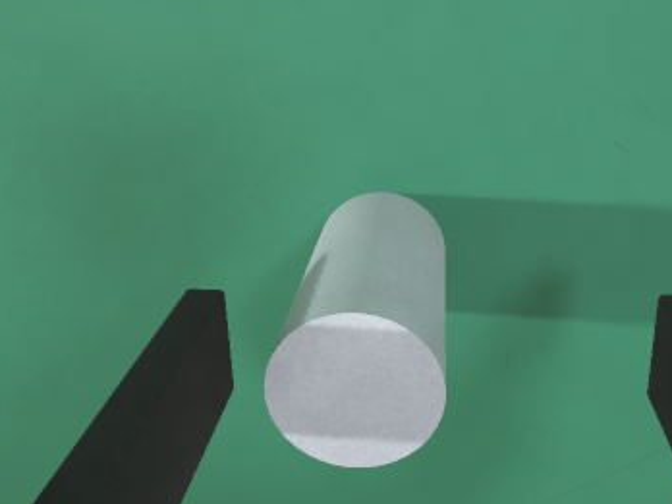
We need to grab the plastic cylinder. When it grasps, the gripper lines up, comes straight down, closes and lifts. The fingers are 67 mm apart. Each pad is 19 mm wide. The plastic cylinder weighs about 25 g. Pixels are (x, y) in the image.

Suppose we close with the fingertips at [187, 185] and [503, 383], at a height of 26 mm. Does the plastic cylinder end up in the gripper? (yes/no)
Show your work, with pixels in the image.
Way in: clear.
The fingers overlap it by 23 mm from their tips.
Width at the pads: 27 mm
Once gripped, the pads press on it head-on.
Weight: about 25 g
Center of mass: [371, 309], 2 mm horizontally from the middle of where it's gripped
The pads can hold that.
Answer: yes
